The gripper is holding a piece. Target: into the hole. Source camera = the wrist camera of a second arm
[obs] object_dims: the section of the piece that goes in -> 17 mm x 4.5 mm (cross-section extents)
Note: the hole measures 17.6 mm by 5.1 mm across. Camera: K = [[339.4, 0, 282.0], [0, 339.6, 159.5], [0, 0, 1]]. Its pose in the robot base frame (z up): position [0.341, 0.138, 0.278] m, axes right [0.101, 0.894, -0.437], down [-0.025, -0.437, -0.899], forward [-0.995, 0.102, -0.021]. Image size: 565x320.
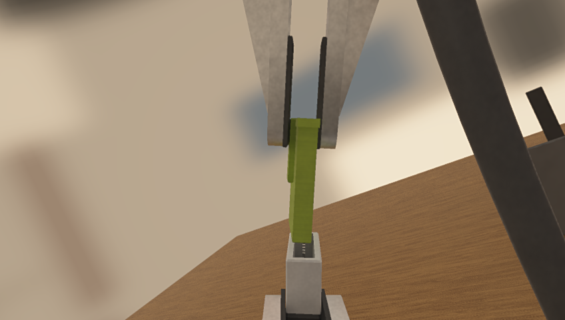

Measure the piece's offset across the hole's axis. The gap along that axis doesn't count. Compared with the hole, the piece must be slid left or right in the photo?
Right
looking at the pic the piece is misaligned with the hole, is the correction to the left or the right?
to the right
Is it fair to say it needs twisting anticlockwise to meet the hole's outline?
No
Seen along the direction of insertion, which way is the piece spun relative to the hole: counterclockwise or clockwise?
It's spun counterclockwise.
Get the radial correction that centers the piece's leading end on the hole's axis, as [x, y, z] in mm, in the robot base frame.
[1.9, 0.9, -0.7]
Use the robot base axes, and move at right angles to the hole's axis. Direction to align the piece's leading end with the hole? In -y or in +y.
+y
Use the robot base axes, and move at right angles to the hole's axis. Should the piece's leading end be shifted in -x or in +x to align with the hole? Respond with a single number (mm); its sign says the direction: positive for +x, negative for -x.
2
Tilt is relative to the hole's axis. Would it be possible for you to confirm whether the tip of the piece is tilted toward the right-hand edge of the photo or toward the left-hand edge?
It is tilted toward the left-hand edge.
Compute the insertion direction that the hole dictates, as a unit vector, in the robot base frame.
[-0.13, -0.43, -0.89]
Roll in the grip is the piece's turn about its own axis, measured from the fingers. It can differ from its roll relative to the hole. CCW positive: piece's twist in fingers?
+5°
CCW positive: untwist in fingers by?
-5°
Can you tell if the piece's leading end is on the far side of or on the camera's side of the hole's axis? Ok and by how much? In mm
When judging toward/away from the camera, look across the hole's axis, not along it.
far side, 2 mm
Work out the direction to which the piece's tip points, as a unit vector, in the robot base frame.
[-0.14, -0.47, -0.87]
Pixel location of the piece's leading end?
(298, 231)
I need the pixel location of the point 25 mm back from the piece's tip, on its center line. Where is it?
(304, 135)
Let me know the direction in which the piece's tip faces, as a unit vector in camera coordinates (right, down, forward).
[-0.05, 0.99, 0.11]
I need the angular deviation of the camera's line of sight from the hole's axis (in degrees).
70°
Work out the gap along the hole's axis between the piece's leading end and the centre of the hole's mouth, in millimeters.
3 mm
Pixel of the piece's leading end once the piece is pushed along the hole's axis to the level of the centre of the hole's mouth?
(298, 241)
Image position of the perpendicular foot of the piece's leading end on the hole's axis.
(304, 233)
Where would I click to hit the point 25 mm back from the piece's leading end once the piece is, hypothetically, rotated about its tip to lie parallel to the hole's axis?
(299, 134)
